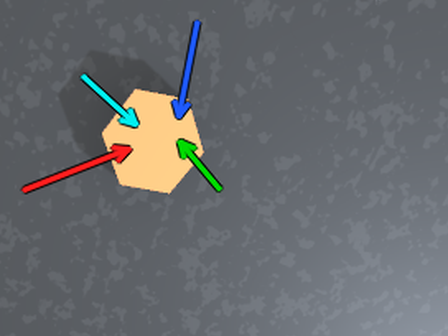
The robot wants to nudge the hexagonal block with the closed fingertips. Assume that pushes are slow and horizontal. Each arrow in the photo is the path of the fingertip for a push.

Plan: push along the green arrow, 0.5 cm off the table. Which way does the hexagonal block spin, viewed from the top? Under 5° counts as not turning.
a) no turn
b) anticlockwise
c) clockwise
b
